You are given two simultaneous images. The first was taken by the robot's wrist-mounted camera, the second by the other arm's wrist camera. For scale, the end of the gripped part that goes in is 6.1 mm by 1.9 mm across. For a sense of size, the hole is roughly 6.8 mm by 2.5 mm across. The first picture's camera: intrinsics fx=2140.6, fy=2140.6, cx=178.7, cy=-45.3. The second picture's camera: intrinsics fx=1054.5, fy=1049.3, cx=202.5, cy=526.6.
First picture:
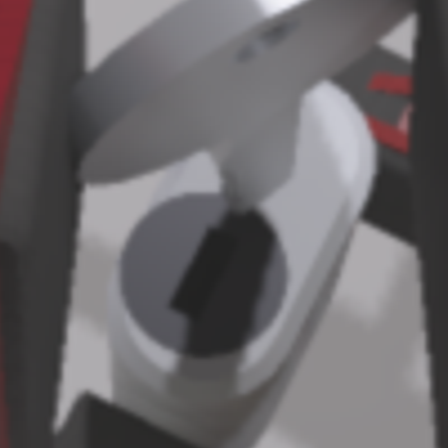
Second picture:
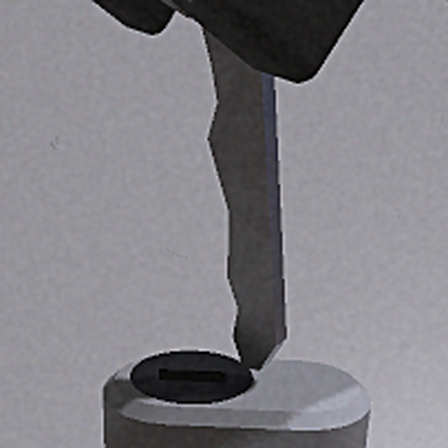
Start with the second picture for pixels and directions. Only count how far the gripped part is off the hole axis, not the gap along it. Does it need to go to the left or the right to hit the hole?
left

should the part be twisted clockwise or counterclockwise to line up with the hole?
counterclockwise

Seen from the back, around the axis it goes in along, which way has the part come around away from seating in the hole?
Clockwise

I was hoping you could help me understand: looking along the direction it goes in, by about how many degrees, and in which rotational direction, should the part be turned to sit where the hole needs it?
33° counterclockwise

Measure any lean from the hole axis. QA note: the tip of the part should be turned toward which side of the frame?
Left

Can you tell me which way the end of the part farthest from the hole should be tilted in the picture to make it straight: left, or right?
Right

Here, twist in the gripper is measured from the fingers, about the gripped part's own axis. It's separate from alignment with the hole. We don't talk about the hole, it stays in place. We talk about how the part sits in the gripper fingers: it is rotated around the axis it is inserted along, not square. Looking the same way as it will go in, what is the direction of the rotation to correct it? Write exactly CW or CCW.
CW
